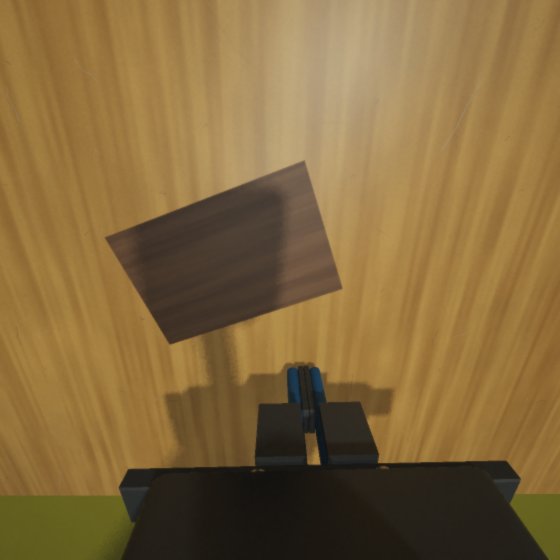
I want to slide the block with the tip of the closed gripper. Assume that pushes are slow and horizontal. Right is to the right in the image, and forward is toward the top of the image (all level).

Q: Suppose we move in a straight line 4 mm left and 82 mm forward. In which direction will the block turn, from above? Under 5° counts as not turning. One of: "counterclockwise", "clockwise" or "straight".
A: counterclockwise

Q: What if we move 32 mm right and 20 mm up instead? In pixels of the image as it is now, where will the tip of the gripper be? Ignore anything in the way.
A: [389, 411]

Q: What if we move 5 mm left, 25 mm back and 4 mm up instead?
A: [291, 423]
